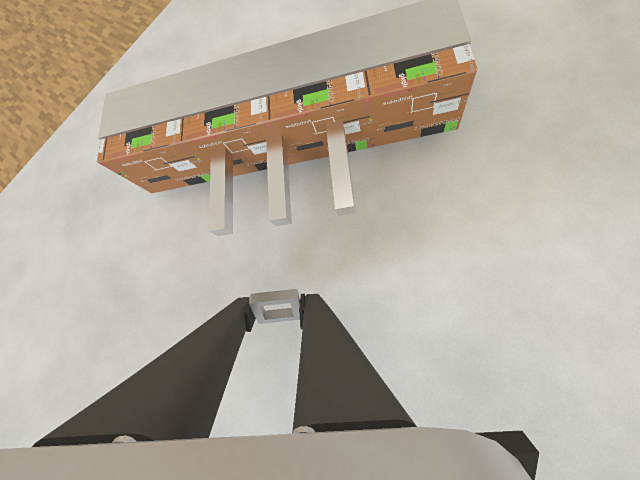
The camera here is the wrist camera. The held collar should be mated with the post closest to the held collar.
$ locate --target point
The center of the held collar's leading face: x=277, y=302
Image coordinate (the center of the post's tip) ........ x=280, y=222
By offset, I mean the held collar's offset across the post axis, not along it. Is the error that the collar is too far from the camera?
Yes
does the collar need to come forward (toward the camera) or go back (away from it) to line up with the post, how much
forward, 7.1 mm
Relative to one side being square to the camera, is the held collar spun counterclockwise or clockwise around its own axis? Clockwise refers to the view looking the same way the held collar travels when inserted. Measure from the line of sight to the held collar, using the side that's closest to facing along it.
counterclockwise
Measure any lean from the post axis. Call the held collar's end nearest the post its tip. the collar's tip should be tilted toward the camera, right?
yes
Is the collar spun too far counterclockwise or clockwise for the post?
Clockwise
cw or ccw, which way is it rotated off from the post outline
cw
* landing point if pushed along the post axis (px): x=274, y=227
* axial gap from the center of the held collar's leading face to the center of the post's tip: 39.6 mm
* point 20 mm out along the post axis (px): x=282, y=259
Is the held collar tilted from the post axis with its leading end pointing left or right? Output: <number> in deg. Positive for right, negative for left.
2
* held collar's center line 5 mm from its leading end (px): x=277, y=311
